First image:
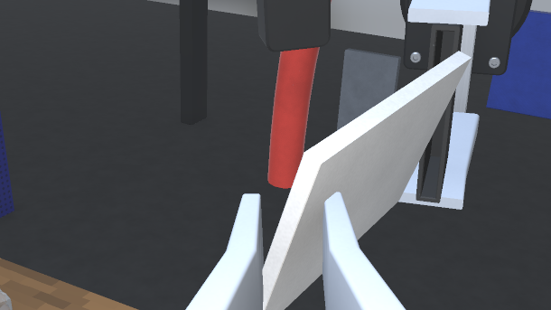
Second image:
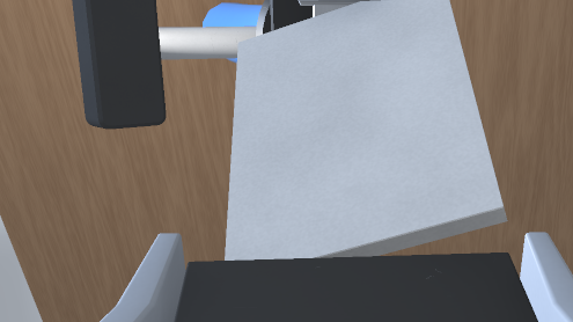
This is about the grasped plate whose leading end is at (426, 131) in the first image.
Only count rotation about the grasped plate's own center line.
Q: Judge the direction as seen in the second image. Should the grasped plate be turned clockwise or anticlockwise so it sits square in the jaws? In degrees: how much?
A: Clockwise, 20°
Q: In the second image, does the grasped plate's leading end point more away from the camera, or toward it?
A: Toward
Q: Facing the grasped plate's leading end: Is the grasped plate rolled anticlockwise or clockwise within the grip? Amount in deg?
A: Anticlockwise, 20°
